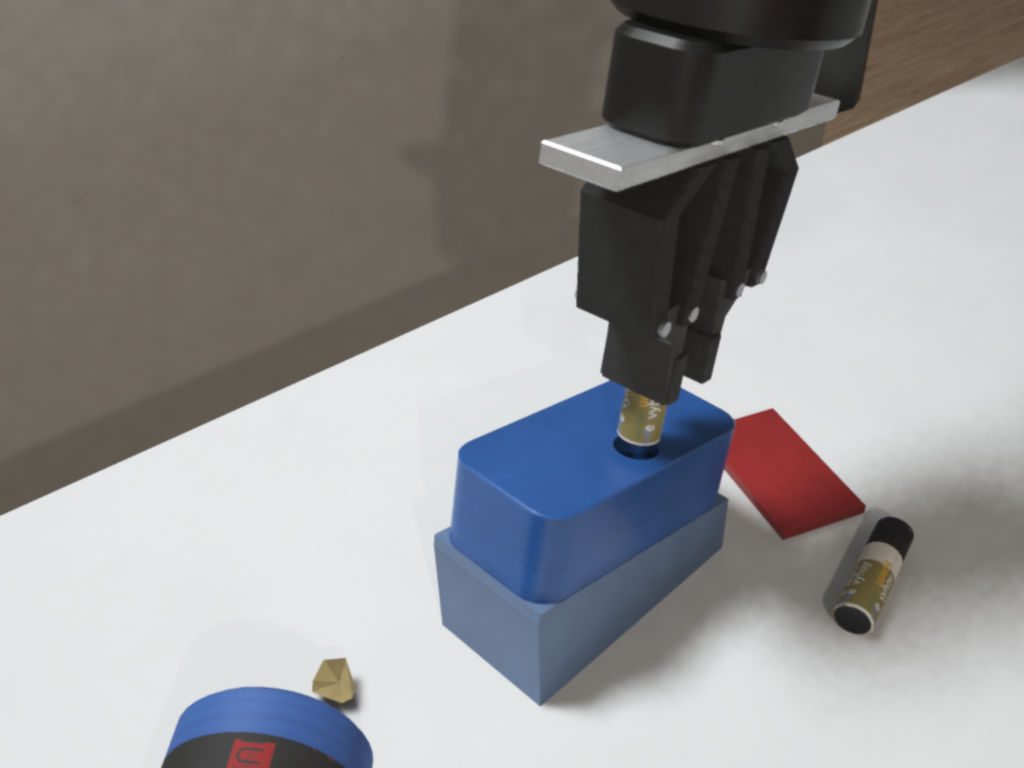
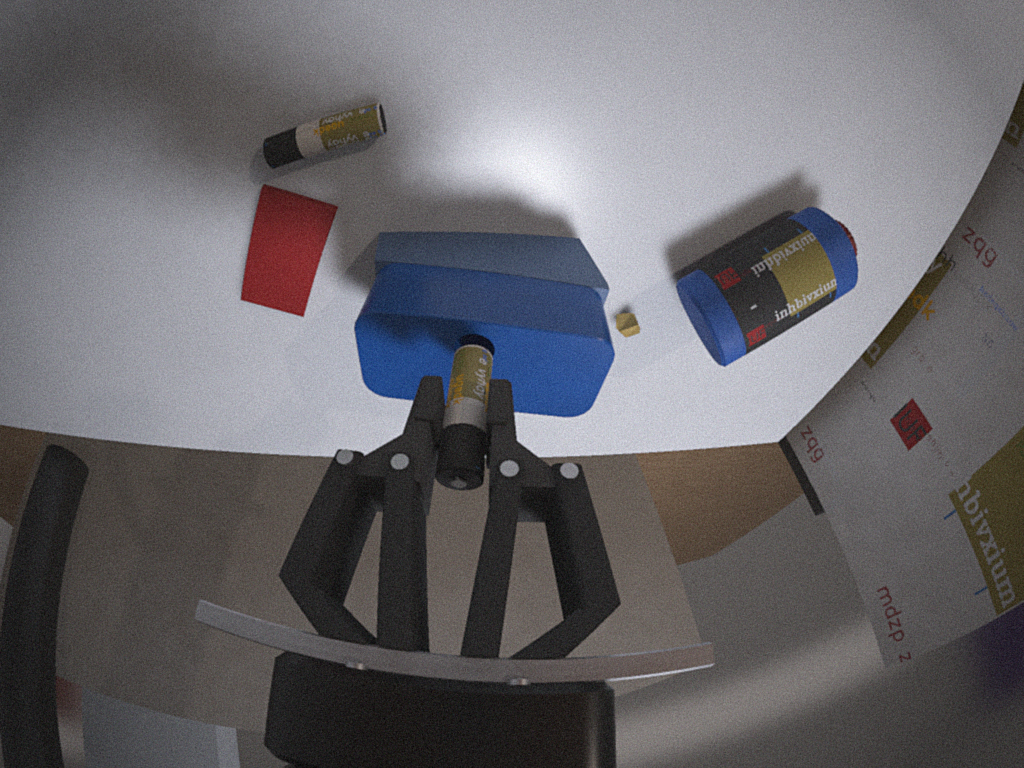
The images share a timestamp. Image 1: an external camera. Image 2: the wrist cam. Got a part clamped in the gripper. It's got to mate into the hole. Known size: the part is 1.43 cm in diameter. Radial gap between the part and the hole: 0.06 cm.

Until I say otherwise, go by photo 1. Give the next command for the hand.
It's lined up and straight, so push it straight in.
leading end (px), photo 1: (638, 434)
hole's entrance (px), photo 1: (636, 446)
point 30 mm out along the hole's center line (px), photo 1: (652, 368)
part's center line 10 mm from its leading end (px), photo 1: (643, 408)
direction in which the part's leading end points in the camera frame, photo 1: [-0.11, 0.86, 0.49]
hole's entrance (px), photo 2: (474, 349)
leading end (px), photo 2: (473, 358)
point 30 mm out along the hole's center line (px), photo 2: (466, 412)
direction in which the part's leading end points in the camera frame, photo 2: [0.02, -0.74, 0.67]
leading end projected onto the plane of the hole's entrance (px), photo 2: (474, 349)
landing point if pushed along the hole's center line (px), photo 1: (636, 446)
